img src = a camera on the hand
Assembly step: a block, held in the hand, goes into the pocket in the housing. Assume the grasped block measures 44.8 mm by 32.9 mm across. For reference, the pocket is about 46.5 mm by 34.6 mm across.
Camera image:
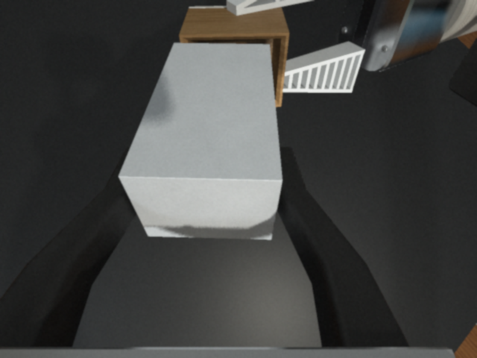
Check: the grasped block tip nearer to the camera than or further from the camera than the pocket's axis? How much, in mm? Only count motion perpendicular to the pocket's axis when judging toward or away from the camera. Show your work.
Tip at [223, 76], pocket at [235, 74]
Gap along the axis ≈ 7.3 mm
Pushed straight in, it lands at [223, 69]
Its miss has a component of 4.3 px nearer to the camera
Scale that way ≈ 1.79 px/mm
Offset = 4.3 / 1.79 = 2.4 mm
So: 2.4 mm nearer
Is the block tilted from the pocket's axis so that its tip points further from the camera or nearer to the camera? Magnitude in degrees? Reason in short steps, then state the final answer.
Tip at [223, 76]
50 mm back along its center line: [214, 141]
If it were straight, that would be at [218, 139]
The difference has a component of 2.3 px further from the camera
At about 1.95 px/mm, that's 2.3 / 1.95 = 1.2 mm
Its tail end leans asin(1.2 / 50) = 1° that way, so its tip points nearer to the camera
So: 1 degree nearer
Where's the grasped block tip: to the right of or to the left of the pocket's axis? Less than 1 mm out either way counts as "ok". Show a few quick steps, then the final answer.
Tip at [223, 76], pocket at [235, 74]
Gap along the axis ≈ 7.3 mm
Pushed straight in, it lands at [223, 69]
Its miss has a component of 11.7 px to the left
Scale that way ≈ 1.88 px/mm
Offset = 11.7 / 1.88 = 6.2 mm
So: Left
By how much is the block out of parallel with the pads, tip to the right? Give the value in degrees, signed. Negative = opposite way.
2
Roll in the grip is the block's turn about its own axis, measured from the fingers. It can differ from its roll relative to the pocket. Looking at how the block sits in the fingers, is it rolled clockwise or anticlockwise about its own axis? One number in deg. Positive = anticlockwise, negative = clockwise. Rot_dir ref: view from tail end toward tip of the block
0
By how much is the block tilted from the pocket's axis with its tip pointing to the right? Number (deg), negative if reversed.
2
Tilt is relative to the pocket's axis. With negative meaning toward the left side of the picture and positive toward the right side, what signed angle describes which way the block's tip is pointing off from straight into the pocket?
+2°
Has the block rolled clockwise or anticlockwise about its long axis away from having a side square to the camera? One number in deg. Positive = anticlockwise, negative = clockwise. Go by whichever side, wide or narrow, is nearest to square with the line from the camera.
9
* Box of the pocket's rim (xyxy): [187, 40, 281, 103]
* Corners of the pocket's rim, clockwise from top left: [187, 41], [281, 40], [275, 101], [196, 103]
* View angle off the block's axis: 29 degrees
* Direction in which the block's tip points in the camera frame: [0.03, -0.76, 0.65]
